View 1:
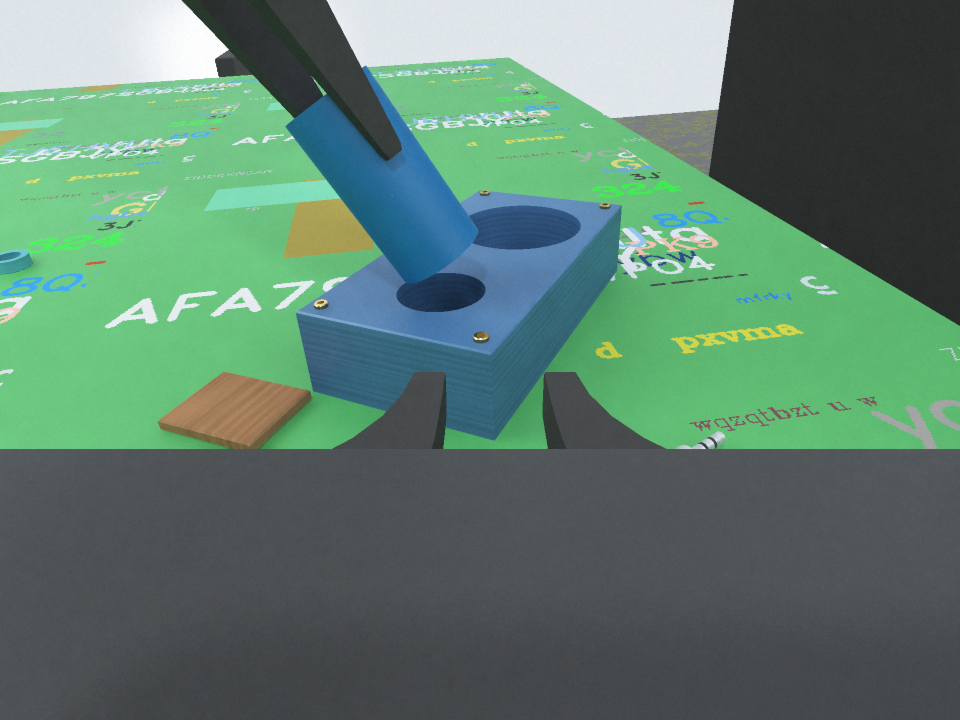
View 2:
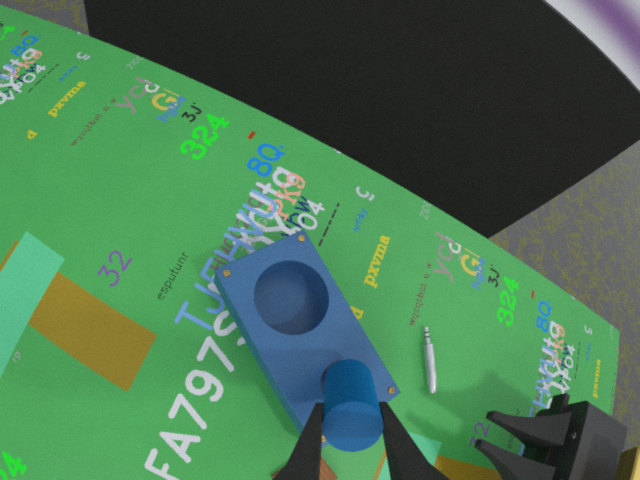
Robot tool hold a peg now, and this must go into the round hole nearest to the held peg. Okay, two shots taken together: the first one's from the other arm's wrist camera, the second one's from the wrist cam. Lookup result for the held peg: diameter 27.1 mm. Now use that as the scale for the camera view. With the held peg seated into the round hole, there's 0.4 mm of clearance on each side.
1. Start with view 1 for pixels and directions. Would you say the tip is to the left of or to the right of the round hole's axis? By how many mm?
0.9 mm right

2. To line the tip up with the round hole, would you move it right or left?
left

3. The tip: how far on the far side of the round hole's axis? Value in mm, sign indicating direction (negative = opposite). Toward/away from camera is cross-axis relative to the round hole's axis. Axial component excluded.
0.8

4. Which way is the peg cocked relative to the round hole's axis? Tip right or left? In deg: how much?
31° right

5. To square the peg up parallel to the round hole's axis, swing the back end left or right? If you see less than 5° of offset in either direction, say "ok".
right

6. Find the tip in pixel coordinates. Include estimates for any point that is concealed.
[440, 255]

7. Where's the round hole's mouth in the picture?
[441, 291]

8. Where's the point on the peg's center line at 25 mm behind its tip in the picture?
[390, 185]

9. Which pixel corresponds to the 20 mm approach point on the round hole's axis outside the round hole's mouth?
[435, 229]

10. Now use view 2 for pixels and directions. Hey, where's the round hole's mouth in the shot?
[342, 382]

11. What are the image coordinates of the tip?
[349, 380]

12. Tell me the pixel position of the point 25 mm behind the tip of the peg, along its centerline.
[350, 399]

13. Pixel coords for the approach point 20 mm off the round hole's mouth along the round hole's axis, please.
[355, 382]

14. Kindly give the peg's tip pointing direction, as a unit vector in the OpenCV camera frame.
[0.04, -0.03, 1.00]

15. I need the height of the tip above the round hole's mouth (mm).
11.7

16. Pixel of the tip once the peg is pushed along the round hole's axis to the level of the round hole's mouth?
[342, 380]

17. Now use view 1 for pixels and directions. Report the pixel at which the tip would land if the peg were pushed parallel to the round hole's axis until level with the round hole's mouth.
[443, 290]

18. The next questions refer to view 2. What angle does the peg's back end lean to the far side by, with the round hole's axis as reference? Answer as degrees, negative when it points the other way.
-20

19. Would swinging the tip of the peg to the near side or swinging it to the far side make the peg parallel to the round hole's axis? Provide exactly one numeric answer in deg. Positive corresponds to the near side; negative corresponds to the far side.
20

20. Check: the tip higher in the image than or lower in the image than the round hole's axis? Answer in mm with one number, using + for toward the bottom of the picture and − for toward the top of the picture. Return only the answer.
-1.1

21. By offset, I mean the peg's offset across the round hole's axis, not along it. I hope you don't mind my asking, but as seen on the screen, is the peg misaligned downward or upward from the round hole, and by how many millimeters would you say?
Upward, 1.1 mm
